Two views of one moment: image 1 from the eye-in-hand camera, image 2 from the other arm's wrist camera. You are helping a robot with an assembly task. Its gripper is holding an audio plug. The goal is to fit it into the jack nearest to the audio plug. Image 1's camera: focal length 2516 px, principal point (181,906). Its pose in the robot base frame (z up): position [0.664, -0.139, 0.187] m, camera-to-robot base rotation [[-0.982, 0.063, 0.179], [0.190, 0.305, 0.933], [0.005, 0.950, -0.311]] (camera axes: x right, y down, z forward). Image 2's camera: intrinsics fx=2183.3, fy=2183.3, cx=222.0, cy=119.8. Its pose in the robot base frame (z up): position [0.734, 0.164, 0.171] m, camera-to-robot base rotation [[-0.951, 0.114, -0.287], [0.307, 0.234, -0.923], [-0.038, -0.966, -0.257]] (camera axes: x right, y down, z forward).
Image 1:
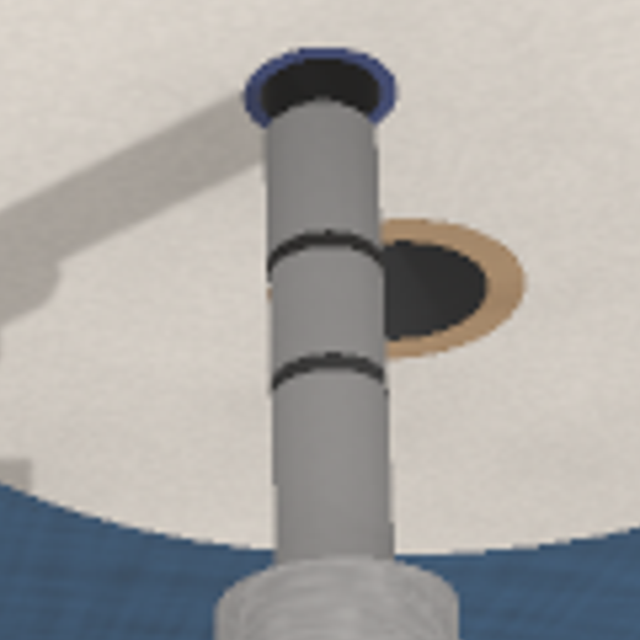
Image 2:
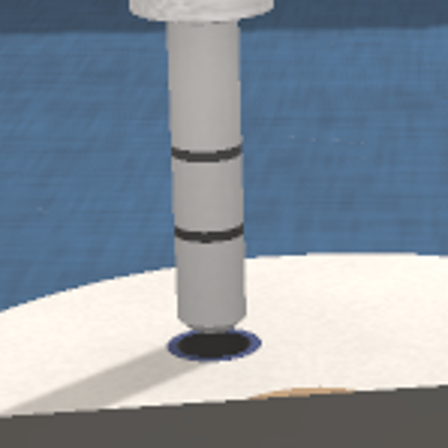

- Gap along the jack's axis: 1.9 mm
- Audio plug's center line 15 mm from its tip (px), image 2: (207,168)
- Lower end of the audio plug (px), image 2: (212,324)
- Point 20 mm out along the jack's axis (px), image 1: (328,408)
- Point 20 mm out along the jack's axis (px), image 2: (205,136)
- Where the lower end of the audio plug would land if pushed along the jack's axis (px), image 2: (213,344)
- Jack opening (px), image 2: (213,344)
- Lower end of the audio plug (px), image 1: (319,123)
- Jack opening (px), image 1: (320,95)
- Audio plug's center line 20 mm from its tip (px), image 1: (330,440)
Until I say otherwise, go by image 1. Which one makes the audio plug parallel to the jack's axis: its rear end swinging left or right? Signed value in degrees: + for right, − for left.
0
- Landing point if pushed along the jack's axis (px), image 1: (319,94)
